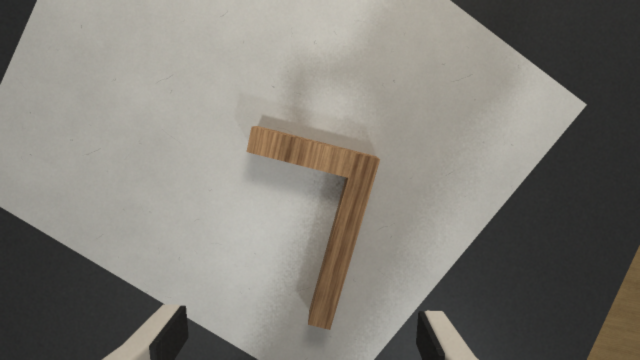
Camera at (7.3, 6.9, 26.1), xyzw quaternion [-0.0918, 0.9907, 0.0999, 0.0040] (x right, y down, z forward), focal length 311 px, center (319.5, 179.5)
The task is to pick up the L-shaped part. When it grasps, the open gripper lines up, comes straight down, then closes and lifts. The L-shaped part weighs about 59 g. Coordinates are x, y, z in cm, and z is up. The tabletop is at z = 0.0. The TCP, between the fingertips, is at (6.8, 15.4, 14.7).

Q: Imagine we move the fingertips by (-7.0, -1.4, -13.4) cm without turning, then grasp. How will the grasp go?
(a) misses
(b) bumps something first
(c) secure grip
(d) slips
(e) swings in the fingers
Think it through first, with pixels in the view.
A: Open fingertips: (343, 217) and (459, 219)
Their height above the table: 1.3 cm
Way in: a finger hits the L-shaped part at (341, 228).
Answer: b

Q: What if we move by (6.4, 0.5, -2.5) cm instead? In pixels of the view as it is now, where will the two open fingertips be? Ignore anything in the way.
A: (82, 275) and (272, 279)
